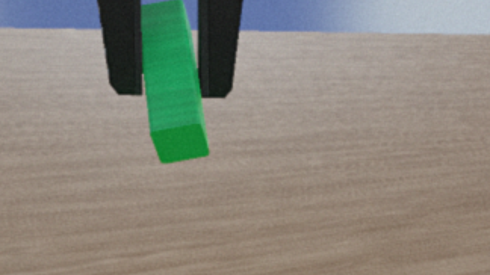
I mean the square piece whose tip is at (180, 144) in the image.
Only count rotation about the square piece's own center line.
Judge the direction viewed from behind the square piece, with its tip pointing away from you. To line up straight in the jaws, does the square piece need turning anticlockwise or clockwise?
Anticlockwise
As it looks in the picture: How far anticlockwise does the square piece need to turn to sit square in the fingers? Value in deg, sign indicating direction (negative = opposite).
-16
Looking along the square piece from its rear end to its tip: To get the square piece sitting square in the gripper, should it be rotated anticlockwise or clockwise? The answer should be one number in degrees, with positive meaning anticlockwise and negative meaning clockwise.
16
